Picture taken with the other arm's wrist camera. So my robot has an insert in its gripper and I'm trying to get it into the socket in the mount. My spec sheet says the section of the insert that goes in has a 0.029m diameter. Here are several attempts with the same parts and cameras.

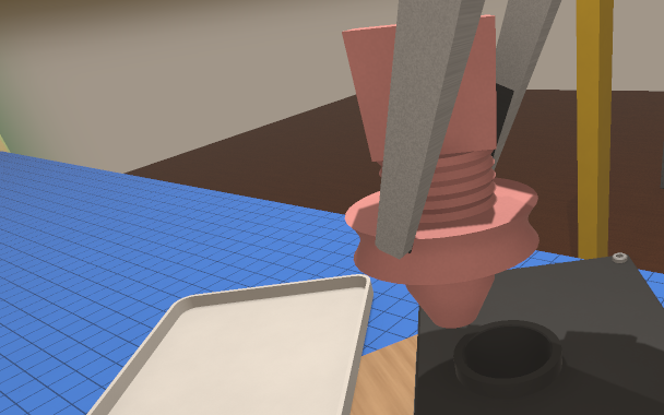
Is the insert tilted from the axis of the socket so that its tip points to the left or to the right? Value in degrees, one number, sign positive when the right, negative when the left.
-2
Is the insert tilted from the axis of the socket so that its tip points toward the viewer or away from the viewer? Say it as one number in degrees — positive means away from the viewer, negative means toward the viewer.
-3
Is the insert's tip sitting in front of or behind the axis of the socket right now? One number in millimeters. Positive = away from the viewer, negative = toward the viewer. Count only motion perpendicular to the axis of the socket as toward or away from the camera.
6.0

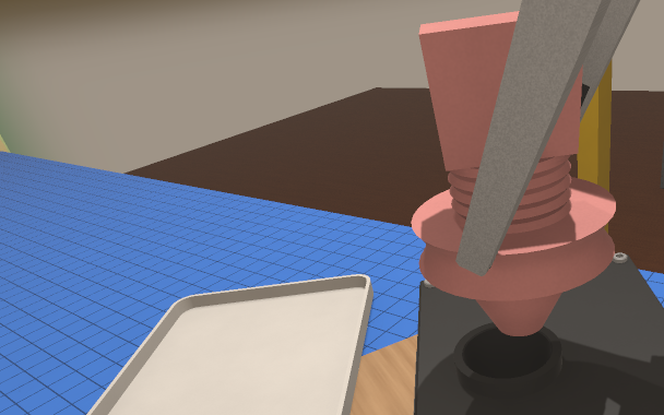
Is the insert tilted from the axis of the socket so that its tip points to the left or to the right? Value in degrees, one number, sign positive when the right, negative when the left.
0
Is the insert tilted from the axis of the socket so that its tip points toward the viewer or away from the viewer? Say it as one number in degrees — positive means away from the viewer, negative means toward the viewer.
0
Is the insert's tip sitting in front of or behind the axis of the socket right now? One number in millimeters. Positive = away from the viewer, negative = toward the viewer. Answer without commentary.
-1.6

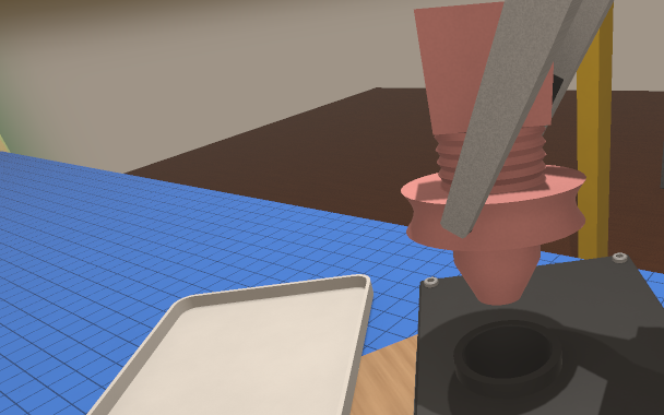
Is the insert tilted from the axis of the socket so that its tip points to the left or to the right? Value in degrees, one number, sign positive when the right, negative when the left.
-2
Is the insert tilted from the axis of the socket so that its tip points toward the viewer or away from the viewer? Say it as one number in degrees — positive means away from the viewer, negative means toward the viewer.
-8
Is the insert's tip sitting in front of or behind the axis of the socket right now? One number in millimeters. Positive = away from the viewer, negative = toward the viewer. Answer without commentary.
13.5
